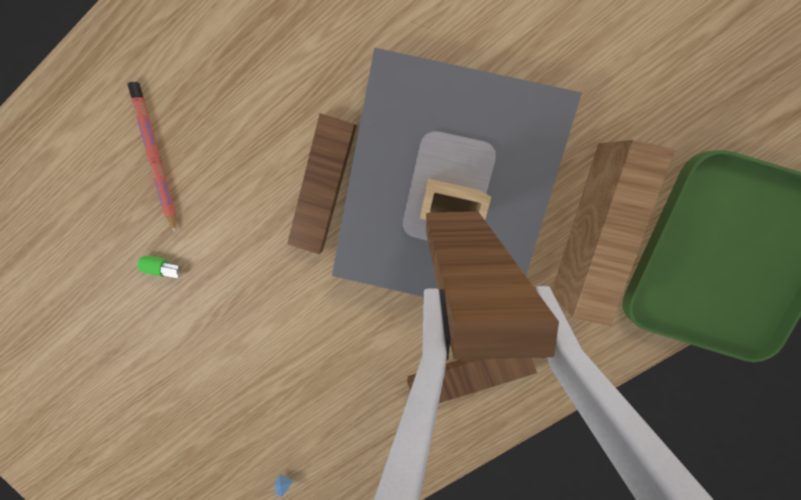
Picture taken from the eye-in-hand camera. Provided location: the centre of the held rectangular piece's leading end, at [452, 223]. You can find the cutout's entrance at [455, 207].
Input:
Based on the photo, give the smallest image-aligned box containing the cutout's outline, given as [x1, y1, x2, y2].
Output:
[429, 192, 481, 223]
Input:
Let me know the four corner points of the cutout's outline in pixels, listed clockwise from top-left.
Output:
[434, 192], [481, 202], [476, 223], [429, 212]
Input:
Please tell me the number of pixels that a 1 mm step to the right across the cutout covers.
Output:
1.6
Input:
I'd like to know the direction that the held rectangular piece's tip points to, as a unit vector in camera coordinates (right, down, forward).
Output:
[-0.01, -0.35, 0.94]
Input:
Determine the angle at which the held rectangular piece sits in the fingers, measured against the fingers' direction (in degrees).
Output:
20°
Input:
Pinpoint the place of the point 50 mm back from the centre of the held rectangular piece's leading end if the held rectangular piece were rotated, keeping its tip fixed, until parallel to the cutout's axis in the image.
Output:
[459, 240]
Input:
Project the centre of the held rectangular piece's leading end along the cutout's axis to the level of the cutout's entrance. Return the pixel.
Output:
[449, 216]
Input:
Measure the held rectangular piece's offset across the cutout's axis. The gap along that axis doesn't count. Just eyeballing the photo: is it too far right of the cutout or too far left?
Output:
It's too far left.
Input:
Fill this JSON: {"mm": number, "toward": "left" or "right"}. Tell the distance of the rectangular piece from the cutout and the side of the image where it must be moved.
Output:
{"mm": 3.4, "toward": "right"}
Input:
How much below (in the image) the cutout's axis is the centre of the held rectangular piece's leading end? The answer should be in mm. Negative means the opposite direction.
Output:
+5.5
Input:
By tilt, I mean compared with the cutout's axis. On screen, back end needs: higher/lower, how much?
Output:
Higher, 8°
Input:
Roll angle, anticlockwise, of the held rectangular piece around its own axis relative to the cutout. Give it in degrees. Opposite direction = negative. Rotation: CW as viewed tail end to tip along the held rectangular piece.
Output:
+13
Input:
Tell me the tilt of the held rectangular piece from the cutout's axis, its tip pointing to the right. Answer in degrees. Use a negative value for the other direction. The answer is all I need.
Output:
-4
